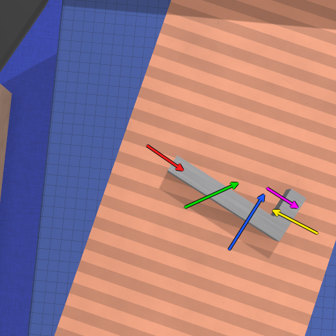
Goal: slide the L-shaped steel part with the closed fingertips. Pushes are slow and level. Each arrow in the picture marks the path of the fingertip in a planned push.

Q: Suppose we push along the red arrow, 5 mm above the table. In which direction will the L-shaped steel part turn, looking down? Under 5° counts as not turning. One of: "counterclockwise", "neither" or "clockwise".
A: neither
